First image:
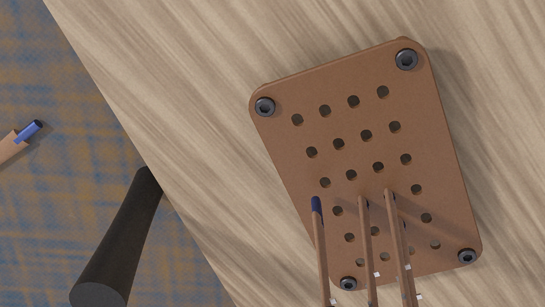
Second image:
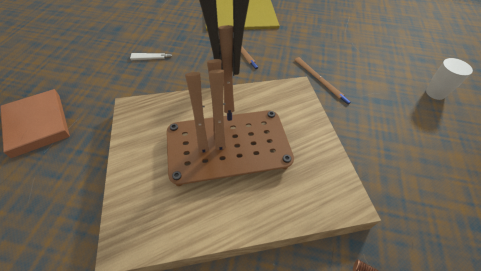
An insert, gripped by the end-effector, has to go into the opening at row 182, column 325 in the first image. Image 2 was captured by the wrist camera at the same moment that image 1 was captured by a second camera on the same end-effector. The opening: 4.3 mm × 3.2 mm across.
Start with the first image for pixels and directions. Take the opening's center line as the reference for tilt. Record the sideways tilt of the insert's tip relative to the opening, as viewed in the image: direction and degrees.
Left, 4°
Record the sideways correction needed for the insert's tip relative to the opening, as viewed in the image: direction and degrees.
Right, 4°
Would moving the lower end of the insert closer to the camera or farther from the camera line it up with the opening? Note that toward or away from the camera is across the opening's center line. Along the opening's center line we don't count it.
closer
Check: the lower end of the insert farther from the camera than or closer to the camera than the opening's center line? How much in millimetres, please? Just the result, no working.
3.0 mm farther
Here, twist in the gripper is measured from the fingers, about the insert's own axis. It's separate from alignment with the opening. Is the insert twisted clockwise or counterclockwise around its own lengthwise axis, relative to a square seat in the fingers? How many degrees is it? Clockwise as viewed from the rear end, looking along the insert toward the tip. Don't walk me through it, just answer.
6° counterclockwise
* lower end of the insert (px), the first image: (315, 200)
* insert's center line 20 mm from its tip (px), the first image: (320, 247)
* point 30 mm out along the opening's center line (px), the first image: (325, 251)
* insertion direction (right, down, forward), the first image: [0.07, -0.55, 0.83]
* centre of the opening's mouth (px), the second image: (233, 127)
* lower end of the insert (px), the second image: (229, 119)
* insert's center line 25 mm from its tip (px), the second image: (228, 96)
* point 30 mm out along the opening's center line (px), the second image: (233, 97)
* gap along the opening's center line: 4.9 mm
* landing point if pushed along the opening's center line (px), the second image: (229, 123)
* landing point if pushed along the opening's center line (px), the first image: (316, 190)
